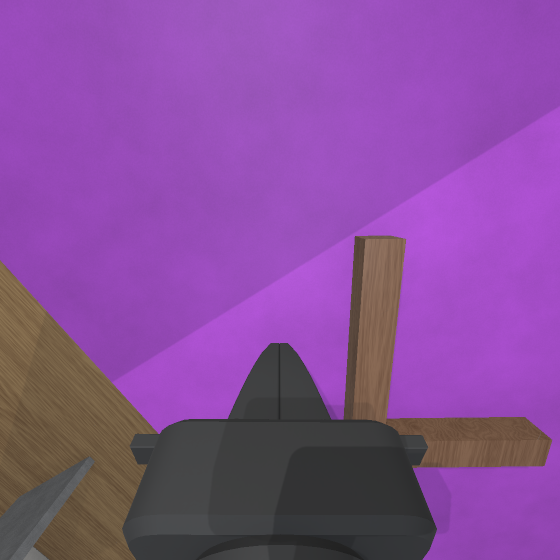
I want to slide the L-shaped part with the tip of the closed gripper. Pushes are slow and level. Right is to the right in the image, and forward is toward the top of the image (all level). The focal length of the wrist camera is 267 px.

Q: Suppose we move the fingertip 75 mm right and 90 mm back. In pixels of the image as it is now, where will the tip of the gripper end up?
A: (382, 458)

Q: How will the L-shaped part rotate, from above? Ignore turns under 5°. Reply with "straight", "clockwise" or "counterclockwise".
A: counterclockwise

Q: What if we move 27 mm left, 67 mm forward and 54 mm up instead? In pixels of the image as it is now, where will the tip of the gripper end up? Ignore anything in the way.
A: (209, 260)

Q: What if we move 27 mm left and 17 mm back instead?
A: (238, 371)
